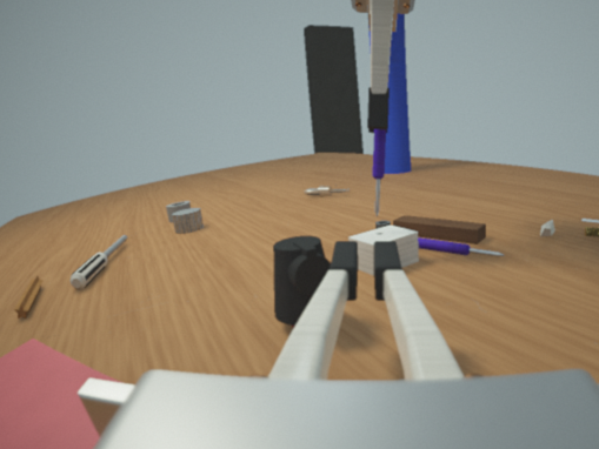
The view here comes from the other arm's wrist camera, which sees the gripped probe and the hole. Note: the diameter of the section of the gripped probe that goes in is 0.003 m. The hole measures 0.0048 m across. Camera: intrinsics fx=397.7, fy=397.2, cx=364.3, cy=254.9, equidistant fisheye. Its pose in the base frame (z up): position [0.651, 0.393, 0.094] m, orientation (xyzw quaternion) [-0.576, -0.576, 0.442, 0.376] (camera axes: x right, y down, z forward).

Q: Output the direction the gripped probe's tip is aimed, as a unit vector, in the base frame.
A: [0.18, -0.10, -0.98]

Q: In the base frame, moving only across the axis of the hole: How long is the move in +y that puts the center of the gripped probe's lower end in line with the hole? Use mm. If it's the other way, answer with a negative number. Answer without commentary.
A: 1.4

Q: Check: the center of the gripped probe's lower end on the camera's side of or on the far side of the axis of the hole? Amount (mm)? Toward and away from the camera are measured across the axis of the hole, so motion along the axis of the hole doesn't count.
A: Unclear from this view: probably between 1.0 mm to the camera's side and 11.0 mm to the far side. I'd look again from closer, or from another side.

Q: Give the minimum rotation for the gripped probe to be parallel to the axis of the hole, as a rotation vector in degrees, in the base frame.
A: [6, 10, 0]

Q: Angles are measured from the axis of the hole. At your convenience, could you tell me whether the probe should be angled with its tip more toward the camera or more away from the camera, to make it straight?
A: Away

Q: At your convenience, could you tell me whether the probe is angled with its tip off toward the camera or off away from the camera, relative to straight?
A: Toward

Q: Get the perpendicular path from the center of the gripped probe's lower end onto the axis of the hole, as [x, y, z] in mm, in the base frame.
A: [0.5, 1.4, 0.0]

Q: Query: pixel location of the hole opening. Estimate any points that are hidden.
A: (379, 233)

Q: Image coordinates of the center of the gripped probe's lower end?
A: (376, 217)

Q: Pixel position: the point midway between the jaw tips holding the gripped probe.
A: (377, 130)

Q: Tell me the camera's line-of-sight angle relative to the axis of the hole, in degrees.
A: 74°

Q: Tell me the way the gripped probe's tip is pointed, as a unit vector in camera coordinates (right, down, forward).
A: [-0.04, 0.99, 0.16]

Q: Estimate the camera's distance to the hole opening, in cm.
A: 26.4 cm

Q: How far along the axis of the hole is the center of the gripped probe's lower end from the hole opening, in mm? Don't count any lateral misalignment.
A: 10.6 mm

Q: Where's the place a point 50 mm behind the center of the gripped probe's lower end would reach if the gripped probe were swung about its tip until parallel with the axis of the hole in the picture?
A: (371, 141)

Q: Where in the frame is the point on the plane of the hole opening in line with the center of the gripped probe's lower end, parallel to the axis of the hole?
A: (377, 233)

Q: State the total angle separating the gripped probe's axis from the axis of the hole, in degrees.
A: 12°
